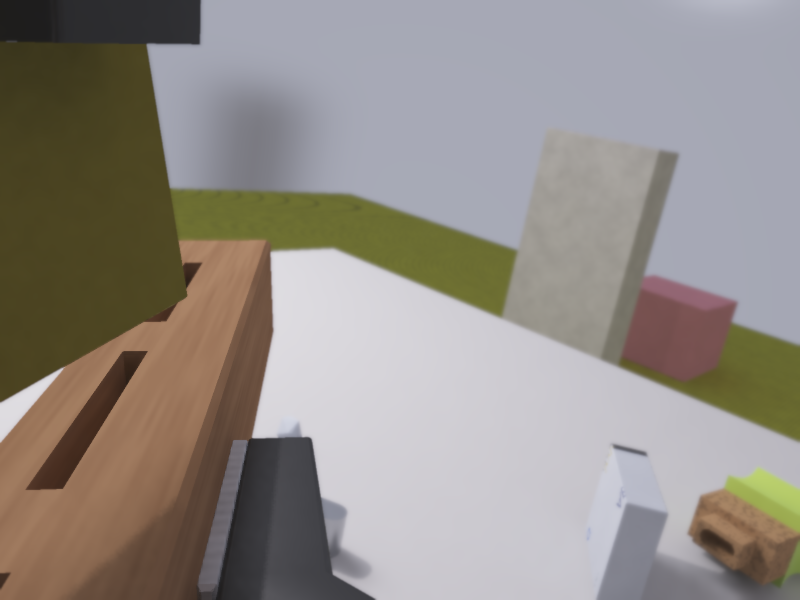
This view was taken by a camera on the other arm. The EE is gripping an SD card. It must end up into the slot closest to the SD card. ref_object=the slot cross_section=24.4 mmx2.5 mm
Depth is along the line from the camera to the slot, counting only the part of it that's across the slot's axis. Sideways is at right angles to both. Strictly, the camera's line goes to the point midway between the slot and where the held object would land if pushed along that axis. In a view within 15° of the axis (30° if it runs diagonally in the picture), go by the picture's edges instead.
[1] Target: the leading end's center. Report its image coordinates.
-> (78, 352)
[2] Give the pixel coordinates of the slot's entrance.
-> (98, 407)
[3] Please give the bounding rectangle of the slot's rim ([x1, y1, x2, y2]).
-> [24, 350, 148, 490]
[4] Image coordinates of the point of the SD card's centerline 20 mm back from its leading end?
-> (13, 52)
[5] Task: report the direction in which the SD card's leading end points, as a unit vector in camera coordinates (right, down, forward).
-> [0.06, 0.95, 0.32]
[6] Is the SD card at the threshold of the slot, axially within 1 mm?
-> no
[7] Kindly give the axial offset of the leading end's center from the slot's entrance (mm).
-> 8.1 mm
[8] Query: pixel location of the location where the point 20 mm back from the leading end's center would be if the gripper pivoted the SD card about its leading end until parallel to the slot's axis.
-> (40, 51)
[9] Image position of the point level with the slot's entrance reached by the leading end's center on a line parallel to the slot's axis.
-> (91, 453)
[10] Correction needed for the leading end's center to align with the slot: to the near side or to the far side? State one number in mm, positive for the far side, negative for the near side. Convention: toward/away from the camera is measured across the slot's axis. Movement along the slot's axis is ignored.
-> 7.8
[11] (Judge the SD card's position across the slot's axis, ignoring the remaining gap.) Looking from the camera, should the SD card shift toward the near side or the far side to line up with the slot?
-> Far side
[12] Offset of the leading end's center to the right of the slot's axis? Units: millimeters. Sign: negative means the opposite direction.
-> -0.9
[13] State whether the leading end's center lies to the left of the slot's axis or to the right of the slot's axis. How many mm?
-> left, 0.9 mm
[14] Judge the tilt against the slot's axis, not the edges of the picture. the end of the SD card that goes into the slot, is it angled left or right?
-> right
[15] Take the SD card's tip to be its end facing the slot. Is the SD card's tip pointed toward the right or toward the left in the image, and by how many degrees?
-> Toward the right, 4°
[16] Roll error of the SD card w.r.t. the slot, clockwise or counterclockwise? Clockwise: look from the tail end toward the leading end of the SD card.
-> clockwise
